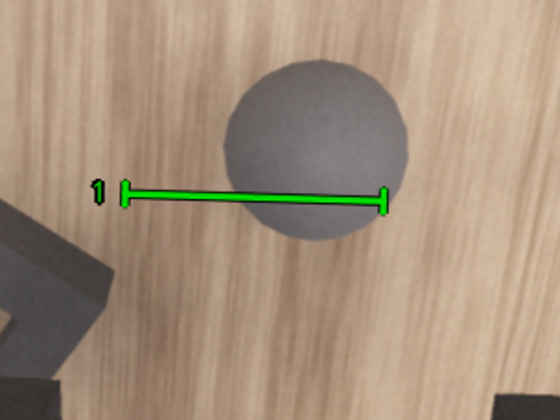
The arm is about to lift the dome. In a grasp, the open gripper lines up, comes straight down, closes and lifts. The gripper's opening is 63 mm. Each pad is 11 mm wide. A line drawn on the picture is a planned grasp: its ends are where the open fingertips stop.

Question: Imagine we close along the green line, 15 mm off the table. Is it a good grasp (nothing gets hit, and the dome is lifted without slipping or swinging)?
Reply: No.
